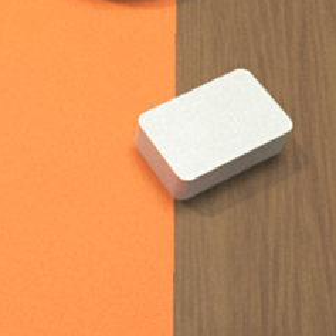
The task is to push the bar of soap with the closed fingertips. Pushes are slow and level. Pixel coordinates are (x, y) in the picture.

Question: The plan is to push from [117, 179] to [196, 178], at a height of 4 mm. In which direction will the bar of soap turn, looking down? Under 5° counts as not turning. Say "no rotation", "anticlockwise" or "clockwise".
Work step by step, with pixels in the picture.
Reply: In the picture, it goes mostly right.
The center of mass is at [211, 133]. Projected to the push's height, it's at [209, 140].
The push's line passes below the center of mass.
Pushing right, below the center of mass, turns it counterclockwise.
Answer: anticlockwise
